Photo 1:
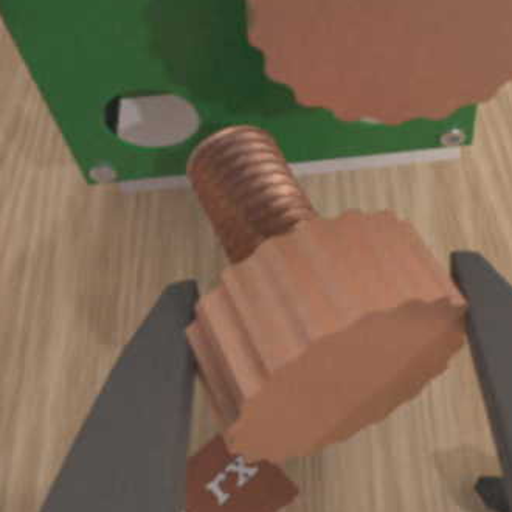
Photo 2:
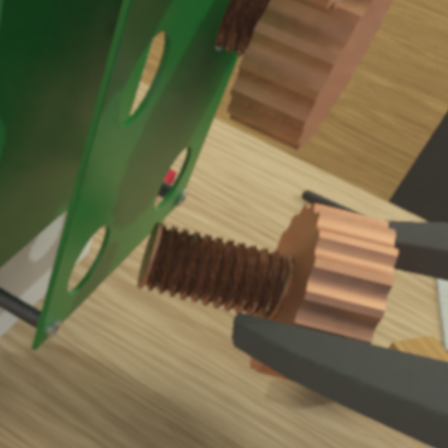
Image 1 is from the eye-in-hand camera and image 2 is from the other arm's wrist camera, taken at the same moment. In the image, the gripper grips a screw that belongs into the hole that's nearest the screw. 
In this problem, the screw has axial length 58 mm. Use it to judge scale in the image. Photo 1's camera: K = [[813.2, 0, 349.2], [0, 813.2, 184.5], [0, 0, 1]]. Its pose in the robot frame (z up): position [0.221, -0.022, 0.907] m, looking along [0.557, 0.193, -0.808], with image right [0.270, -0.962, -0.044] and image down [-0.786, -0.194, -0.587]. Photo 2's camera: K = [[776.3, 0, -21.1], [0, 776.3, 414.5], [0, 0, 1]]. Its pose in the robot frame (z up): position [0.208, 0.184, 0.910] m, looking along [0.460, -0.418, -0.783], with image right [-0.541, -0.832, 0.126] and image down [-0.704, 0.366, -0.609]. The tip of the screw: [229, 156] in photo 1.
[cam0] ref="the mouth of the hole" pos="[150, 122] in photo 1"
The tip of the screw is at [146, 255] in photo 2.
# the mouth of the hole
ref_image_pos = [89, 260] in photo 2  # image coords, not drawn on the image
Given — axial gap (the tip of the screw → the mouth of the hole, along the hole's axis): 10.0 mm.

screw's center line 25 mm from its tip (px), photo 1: [277, 243]
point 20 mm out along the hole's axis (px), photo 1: [146, 196]
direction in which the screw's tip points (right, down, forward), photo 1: [-0.46, -0.70, 0.55]
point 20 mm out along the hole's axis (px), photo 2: [153, 295]
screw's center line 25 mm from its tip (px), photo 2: [233, 277]
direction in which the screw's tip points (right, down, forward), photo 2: [-0.96, -0.26, 0.06]
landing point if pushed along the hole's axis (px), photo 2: [116, 238]
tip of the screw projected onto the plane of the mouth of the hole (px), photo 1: [228, 121]
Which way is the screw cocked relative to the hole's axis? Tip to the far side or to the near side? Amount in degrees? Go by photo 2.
17° to the near side
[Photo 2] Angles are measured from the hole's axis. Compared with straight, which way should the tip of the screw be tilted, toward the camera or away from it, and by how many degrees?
Away from the camera, 17°
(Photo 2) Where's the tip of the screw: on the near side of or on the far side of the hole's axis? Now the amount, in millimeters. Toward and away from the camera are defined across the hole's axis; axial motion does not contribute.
14 mm to the far side
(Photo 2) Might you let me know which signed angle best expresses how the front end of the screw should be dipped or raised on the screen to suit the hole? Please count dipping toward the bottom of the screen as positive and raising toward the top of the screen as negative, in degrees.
-14°
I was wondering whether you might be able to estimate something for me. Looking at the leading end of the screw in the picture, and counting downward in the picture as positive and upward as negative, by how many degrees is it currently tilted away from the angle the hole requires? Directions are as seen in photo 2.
+14°
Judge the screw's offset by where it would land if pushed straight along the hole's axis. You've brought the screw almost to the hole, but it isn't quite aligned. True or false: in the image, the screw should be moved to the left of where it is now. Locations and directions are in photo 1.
True
